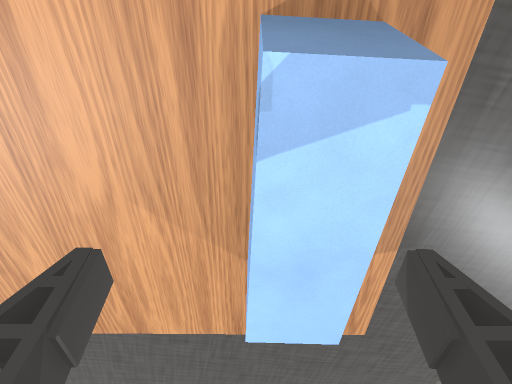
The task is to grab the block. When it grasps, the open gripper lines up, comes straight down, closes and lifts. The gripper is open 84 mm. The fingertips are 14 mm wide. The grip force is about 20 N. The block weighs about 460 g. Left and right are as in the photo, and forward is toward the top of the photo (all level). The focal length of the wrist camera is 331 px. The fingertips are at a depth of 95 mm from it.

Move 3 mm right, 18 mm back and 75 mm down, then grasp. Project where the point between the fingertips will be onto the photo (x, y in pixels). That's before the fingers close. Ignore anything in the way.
[261, 172]

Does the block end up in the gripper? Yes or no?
No

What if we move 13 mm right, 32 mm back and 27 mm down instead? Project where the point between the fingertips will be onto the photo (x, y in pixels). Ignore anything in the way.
[285, 266]

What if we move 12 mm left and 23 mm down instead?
[221, 213]

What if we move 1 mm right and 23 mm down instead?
[258, 213]

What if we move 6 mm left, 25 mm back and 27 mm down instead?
[238, 255]
